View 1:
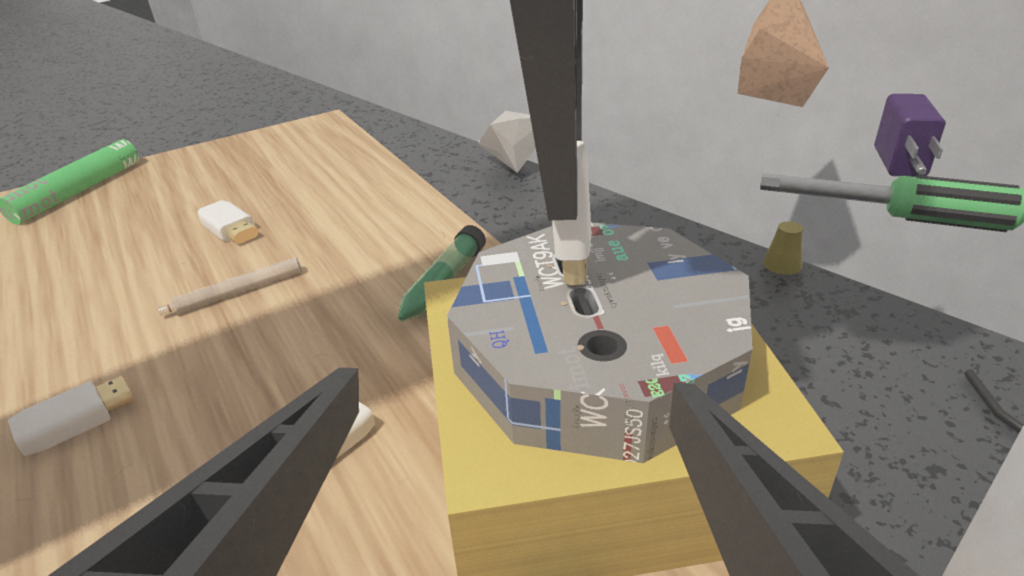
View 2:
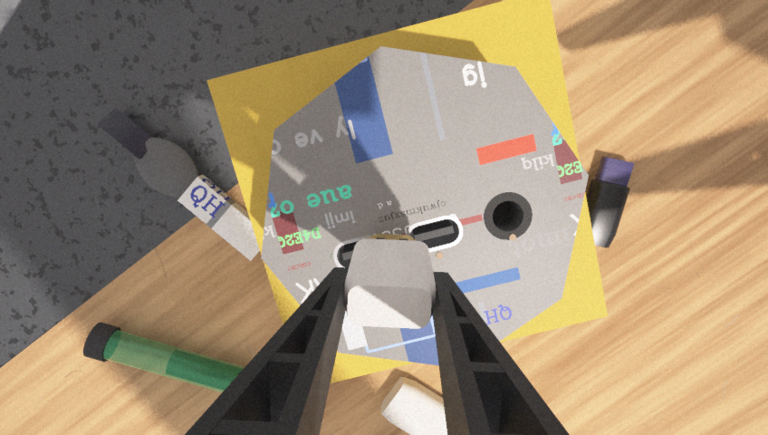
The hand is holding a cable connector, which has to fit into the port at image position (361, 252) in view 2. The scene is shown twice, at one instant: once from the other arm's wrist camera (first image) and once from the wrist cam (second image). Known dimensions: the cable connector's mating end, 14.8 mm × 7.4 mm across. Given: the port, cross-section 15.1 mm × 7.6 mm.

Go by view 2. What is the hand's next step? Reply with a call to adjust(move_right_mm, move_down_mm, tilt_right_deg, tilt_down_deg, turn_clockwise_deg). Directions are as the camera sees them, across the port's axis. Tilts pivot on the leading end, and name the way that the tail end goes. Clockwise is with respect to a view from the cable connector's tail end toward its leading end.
adjust(-9.0, 2.7, 2, -4, -17)
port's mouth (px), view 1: (568, 264)
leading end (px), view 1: (575, 273)
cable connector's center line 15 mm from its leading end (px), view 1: (572, 233)
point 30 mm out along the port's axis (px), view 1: (568, 185)
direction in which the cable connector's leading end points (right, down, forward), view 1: [0.11, 0.83, 0.55]
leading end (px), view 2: (391, 246)
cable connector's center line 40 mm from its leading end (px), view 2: (389, 301)
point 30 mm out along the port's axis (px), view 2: (357, 284)
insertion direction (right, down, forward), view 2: [-0.01, -0.19, 0.98]
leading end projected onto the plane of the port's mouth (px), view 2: (391, 244)
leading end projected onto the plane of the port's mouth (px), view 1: (575, 279)
